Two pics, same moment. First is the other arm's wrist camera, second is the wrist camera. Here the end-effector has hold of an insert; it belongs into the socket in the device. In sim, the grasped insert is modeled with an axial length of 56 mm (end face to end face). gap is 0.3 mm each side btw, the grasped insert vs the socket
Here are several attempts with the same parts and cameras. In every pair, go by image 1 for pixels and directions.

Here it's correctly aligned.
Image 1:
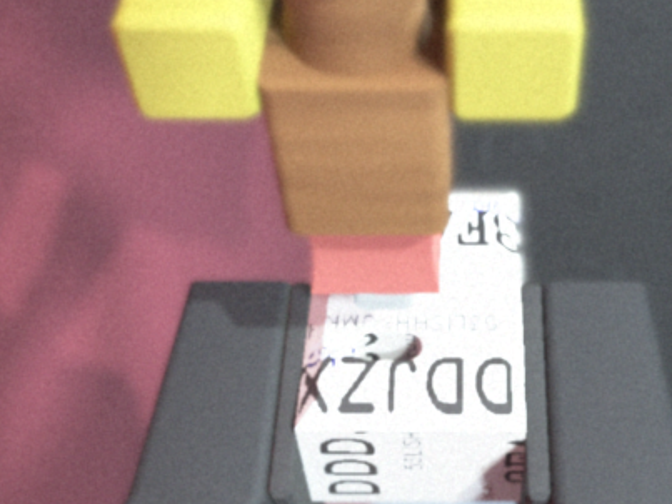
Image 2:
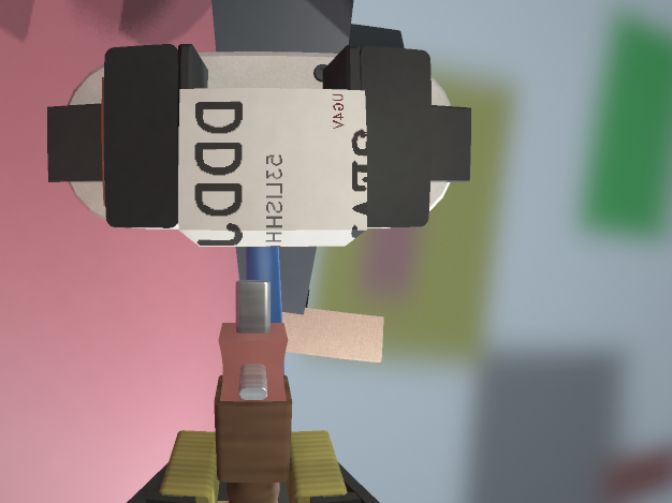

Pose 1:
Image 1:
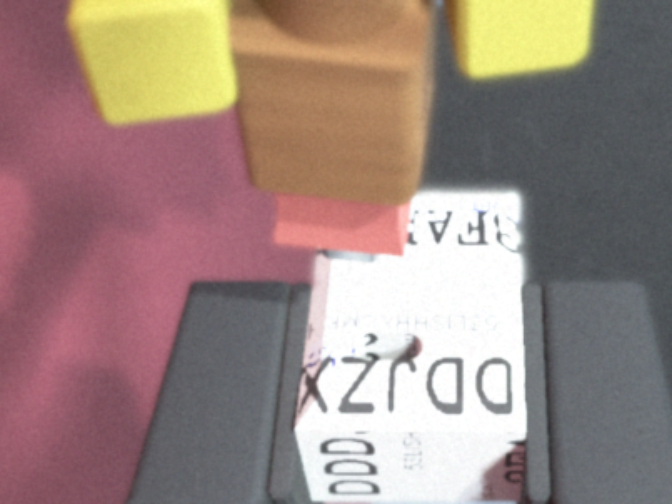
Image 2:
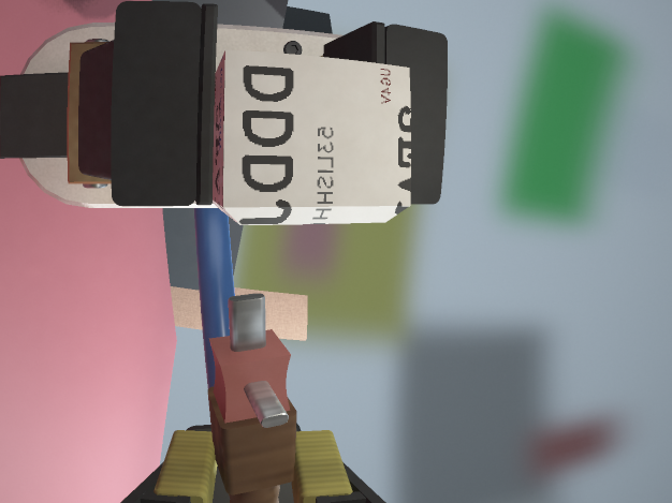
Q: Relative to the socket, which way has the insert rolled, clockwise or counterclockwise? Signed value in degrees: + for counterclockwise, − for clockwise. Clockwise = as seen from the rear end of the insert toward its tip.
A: -5
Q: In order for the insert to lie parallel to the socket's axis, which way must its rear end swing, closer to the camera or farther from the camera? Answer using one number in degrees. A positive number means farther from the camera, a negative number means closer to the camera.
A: +6
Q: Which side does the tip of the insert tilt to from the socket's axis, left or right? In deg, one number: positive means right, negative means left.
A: -2
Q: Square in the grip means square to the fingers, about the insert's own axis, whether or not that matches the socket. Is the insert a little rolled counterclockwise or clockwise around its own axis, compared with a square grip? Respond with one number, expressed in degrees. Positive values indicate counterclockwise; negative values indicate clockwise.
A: -16
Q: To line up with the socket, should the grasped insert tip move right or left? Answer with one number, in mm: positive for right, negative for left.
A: +2.2
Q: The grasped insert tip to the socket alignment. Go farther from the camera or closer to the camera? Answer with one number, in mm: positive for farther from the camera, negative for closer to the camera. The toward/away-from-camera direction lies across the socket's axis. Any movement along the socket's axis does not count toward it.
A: -2.2
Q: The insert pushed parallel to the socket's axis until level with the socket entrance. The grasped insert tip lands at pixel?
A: (360, 325)

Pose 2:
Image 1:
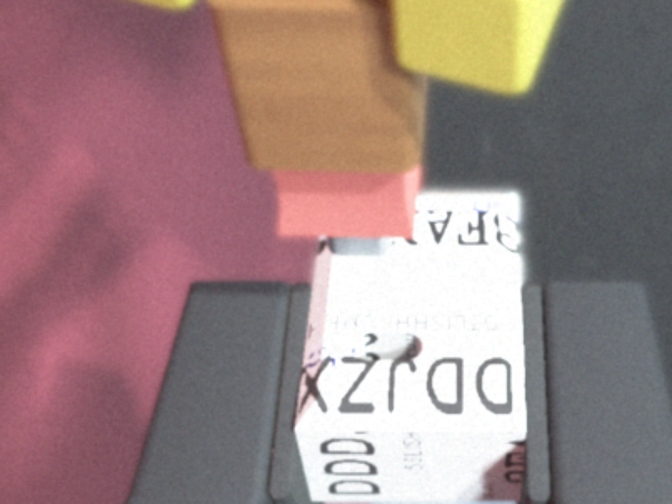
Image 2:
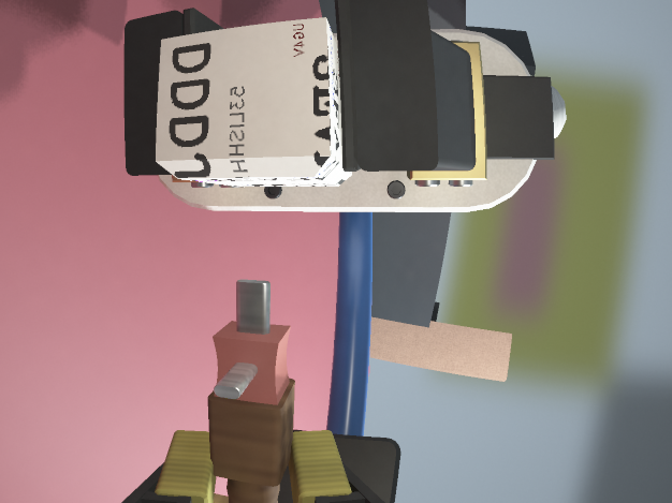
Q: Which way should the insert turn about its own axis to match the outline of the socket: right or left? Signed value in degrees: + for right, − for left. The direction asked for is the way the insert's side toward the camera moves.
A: +2
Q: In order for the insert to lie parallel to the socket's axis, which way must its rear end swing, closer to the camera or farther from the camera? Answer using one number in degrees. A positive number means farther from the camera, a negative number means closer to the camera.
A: +2
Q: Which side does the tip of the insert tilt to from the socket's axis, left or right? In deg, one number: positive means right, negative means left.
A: 0
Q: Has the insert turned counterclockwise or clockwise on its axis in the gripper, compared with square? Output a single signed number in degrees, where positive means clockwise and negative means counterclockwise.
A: -17
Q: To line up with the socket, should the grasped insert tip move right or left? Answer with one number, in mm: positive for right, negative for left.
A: +1.5
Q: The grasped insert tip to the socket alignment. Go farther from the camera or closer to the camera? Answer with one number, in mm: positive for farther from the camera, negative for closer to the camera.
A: -0.9
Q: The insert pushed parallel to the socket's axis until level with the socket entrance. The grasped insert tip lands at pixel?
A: (370, 337)

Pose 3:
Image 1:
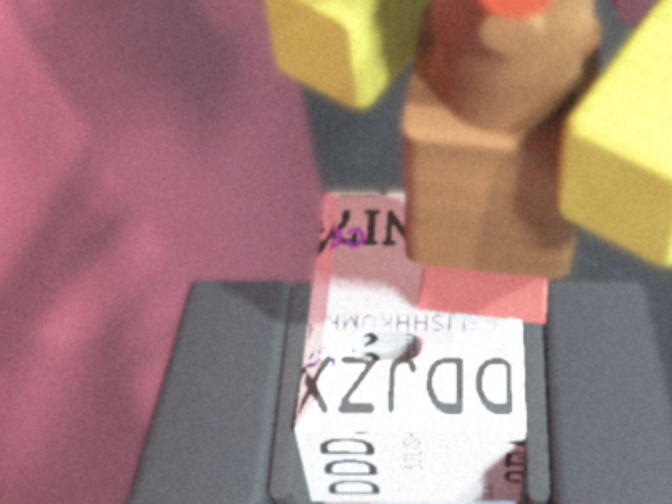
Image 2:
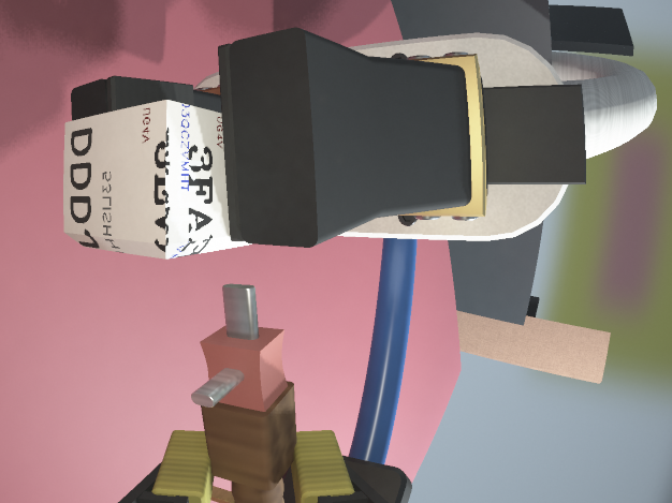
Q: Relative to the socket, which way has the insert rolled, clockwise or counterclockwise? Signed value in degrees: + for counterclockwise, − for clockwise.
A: -5
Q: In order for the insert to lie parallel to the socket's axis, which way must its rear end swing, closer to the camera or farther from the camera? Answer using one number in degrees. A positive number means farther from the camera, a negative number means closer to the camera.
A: +5
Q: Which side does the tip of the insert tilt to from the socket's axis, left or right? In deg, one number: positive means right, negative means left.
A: -2
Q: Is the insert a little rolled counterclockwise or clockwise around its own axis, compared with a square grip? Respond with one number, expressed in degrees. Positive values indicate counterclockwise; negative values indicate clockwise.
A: +27
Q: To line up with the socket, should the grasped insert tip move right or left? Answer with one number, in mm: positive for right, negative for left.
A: -7.7
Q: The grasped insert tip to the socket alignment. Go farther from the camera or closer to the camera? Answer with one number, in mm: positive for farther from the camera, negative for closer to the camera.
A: +0.9
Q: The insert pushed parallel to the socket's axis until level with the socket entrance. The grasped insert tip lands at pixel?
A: (479, 349)

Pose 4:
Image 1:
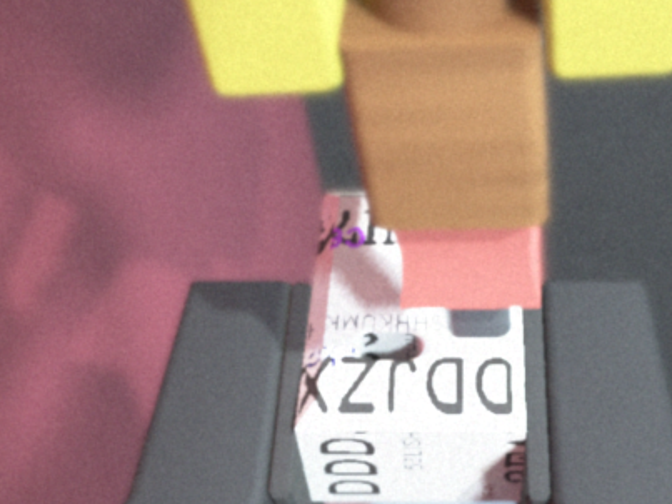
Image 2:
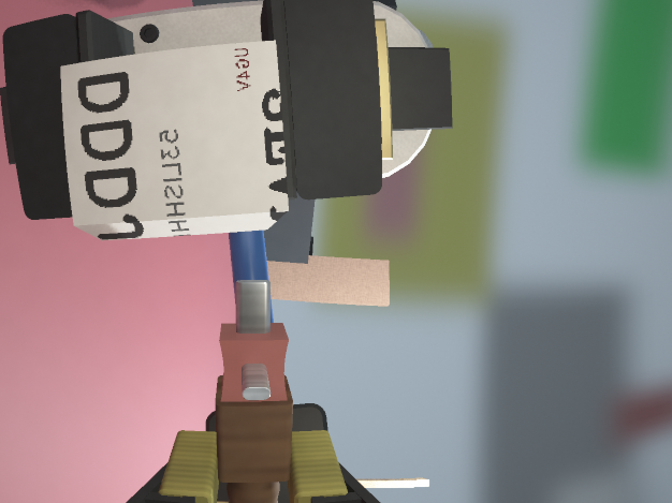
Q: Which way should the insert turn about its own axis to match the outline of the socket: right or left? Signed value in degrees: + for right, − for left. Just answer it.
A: +2
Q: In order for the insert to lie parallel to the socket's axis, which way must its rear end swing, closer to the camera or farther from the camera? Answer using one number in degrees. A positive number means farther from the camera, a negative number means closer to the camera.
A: -7
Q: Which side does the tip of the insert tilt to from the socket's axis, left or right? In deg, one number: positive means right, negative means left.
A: +4
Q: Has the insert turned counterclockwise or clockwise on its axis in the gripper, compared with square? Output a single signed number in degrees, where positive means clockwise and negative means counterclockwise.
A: +2
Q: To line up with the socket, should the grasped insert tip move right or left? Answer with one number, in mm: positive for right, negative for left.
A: -7.2
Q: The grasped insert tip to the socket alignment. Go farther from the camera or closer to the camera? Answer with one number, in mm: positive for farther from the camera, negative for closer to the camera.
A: +5.5
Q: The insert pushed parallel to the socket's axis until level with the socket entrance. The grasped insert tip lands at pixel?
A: (478, 401)
